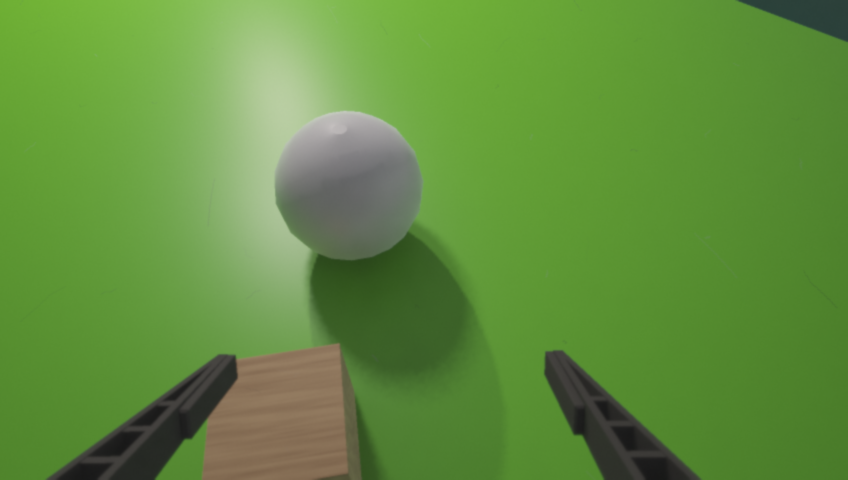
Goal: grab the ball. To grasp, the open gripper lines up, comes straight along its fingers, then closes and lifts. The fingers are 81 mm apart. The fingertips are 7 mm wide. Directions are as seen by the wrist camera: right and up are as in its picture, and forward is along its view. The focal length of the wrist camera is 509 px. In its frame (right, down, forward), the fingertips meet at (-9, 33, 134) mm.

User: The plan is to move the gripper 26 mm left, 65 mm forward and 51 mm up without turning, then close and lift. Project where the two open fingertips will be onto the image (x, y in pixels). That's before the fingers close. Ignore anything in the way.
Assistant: (232, 195) and (438, 192)

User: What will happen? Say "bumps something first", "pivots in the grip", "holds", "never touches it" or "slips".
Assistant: never touches it

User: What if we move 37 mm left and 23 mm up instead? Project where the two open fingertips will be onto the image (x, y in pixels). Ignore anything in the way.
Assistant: (99, 278) and (405, 274)

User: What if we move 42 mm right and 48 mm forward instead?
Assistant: (402, 333) and (628, 330)

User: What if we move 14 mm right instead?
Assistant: (292, 366) and (598, 362)

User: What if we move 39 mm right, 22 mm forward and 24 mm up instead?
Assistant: (389, 271) and (654, 268)

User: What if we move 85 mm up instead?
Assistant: (237, 43) and (544, 39)

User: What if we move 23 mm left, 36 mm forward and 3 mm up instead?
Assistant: (207, 329) and (448, 326)
